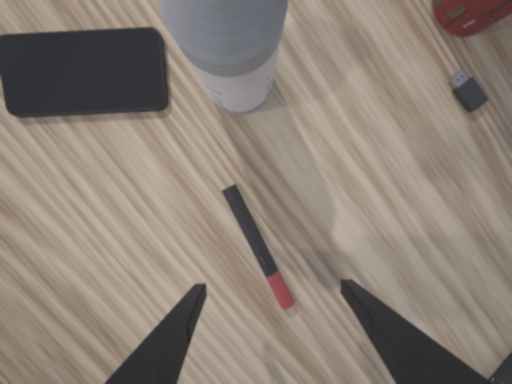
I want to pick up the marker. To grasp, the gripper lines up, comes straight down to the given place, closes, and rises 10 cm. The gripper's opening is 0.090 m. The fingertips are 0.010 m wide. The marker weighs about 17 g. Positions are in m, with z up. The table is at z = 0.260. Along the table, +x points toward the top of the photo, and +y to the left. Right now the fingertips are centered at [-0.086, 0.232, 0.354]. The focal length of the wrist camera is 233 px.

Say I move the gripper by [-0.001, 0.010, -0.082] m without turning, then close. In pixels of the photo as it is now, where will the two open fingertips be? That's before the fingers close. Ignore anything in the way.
[213, 248] and [301, 245]

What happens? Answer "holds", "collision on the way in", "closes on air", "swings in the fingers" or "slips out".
slips out
